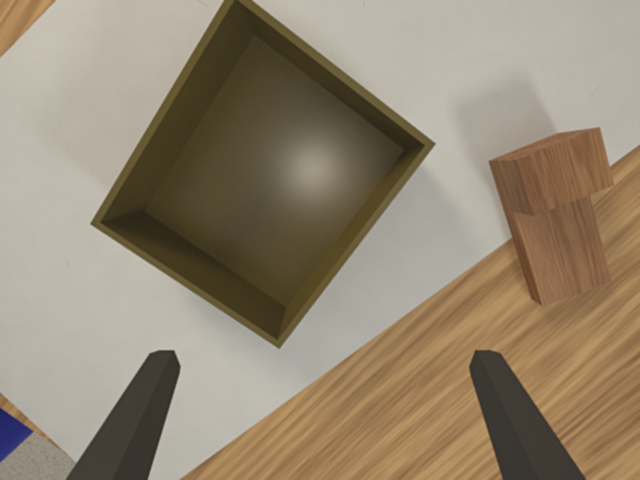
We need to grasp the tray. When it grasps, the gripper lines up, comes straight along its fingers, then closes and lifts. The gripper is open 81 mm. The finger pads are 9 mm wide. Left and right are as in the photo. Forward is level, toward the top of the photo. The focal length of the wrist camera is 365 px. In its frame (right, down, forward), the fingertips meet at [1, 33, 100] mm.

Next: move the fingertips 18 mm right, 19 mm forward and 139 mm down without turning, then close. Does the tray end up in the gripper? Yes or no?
Yes
